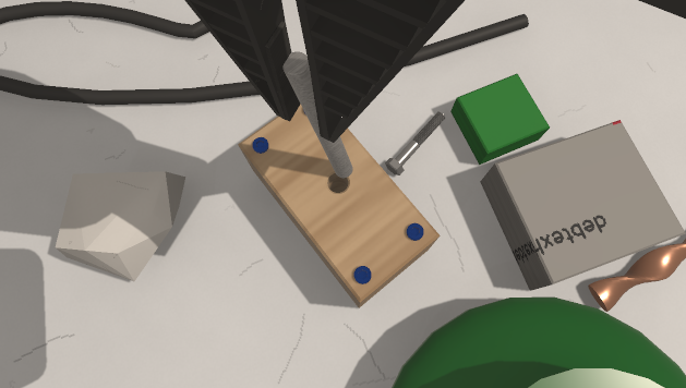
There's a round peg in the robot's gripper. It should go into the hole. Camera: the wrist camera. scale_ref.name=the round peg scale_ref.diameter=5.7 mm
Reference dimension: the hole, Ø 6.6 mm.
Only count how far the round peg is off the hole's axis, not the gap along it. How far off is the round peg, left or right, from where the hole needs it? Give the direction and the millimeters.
2 mm right
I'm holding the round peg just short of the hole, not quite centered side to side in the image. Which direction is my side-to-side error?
Rightward.
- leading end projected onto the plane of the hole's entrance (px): (344, 171)
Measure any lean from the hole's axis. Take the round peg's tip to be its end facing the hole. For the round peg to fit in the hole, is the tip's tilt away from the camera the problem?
No
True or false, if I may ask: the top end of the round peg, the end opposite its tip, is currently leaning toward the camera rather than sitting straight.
False
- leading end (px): (344, 169)
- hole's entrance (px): (337, 182)
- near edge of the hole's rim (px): (338, 192)
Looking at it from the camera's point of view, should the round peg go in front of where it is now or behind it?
front
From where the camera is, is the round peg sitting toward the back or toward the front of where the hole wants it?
back
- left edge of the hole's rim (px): (327, 183)
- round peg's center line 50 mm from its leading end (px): (308, 91)
